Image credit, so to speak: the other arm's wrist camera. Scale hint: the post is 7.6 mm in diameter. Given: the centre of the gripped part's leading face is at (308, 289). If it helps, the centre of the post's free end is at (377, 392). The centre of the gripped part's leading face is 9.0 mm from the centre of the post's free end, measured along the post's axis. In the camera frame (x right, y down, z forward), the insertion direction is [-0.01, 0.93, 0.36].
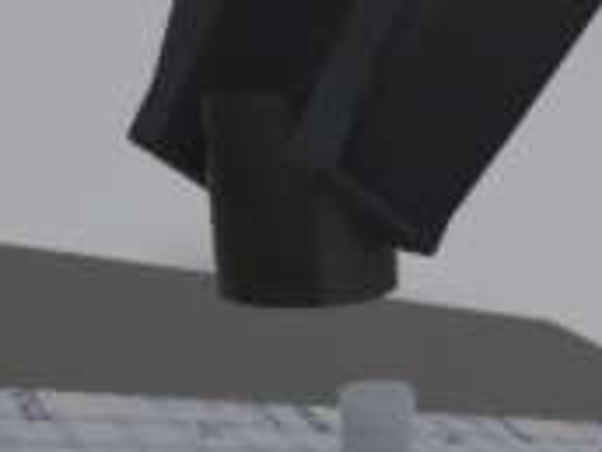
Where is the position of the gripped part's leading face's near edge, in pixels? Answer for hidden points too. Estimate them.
(306, 309)
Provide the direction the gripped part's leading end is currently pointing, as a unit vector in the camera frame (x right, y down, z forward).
[0.03, 0.96, 0.29]
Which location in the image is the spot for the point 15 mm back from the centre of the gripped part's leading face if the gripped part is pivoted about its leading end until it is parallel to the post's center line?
(303, 140)
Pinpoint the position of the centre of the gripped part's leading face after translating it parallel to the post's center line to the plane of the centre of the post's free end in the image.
(311, 372)
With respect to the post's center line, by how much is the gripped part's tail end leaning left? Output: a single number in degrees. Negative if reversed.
1
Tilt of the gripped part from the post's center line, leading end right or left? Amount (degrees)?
Right, 1°
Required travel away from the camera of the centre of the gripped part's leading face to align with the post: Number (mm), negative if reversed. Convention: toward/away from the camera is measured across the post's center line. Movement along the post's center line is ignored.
-6
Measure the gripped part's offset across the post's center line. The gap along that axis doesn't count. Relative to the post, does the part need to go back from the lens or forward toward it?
Forward toward the lens, 6 mm.
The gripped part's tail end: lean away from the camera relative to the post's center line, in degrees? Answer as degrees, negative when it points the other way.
4
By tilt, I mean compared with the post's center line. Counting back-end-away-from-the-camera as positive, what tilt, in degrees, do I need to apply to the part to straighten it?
-4 degrees
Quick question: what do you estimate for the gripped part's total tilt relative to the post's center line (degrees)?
5°
